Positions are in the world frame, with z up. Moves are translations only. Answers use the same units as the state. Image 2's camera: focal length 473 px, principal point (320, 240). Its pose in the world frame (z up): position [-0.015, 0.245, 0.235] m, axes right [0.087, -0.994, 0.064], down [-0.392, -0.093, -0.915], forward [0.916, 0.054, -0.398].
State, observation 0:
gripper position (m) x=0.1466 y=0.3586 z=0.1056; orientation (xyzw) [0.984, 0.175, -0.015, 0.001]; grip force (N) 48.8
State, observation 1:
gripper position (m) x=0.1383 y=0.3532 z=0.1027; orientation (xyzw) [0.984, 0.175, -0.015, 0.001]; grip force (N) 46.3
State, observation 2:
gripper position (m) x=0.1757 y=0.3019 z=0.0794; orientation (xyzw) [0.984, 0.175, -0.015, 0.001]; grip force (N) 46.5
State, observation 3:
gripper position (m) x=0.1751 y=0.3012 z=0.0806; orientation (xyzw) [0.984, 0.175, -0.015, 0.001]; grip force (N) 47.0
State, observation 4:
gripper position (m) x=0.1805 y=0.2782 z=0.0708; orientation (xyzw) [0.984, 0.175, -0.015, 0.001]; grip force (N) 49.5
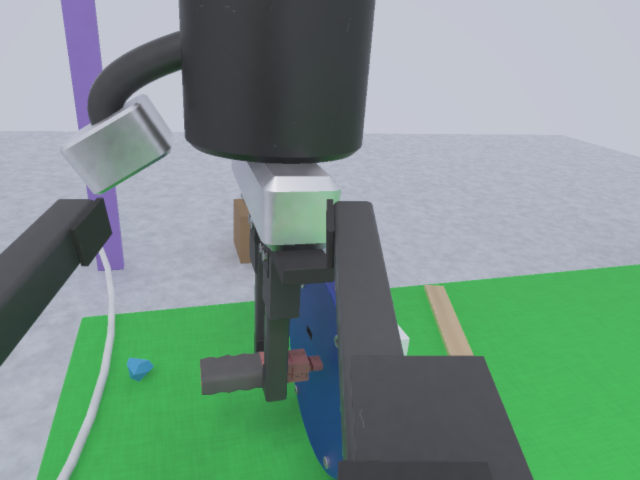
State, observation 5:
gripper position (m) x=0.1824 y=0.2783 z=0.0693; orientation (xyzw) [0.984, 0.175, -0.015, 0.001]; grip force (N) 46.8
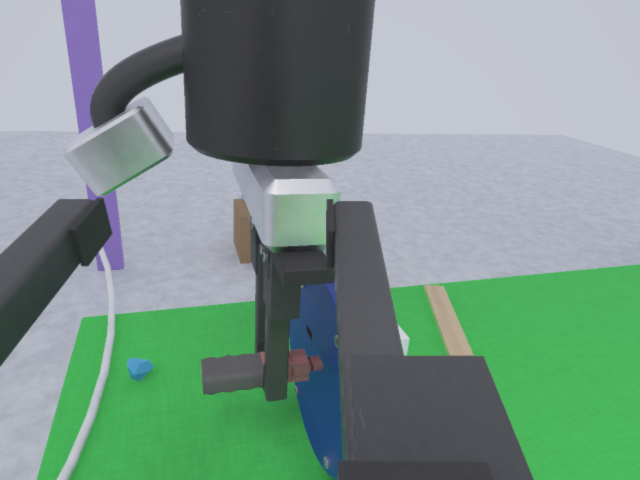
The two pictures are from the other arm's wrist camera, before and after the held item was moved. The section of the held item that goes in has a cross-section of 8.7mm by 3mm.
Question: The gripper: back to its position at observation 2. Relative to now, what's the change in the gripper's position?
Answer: x=-0.0067 y=0.0236 z=0.0101
